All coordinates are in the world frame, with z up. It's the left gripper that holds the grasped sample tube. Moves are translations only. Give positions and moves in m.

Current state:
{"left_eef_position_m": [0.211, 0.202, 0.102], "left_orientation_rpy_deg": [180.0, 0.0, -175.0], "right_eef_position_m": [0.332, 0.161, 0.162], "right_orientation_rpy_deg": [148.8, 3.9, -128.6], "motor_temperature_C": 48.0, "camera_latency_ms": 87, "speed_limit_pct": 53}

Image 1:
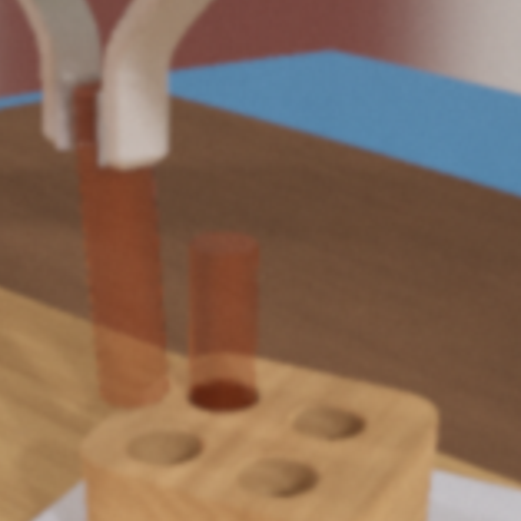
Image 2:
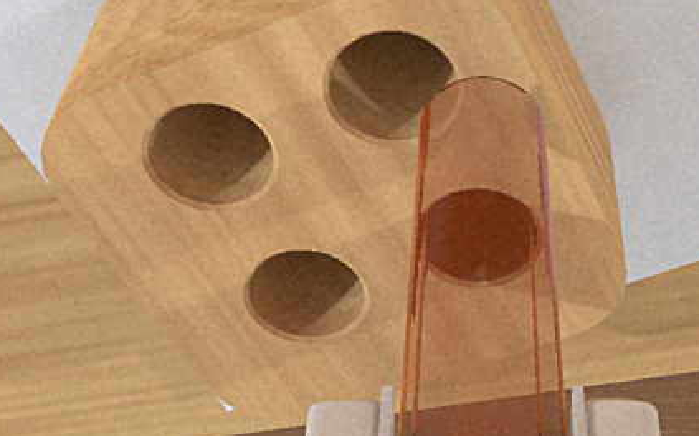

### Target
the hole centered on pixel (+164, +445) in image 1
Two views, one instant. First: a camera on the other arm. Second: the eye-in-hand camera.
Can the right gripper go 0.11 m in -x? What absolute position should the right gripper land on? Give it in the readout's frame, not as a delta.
[0.222, 0.161, 0.162]
